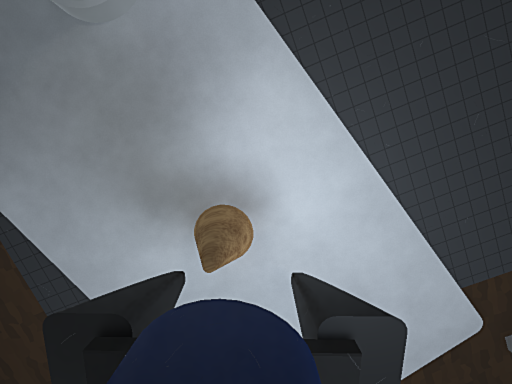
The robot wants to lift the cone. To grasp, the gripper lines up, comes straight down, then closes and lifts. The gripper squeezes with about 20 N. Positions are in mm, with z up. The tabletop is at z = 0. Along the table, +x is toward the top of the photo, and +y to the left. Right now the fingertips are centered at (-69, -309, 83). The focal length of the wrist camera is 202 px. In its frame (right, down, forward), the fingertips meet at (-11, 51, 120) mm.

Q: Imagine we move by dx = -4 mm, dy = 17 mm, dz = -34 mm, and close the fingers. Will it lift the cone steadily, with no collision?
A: Yes
